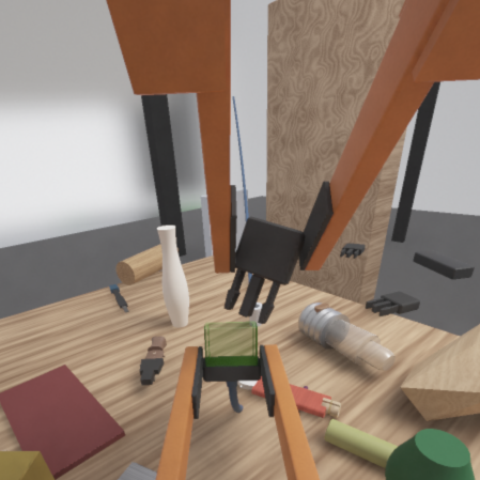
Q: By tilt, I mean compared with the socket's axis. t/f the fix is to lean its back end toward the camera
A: true
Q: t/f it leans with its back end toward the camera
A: false
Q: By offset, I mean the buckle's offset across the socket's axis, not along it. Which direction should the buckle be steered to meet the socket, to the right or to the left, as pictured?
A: It should be steered to the left.
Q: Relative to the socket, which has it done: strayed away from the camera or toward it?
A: toward
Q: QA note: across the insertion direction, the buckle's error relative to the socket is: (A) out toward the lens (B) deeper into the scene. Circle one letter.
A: A
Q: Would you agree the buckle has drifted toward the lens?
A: Yes
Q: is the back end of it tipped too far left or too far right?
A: right
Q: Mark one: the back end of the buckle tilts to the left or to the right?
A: right
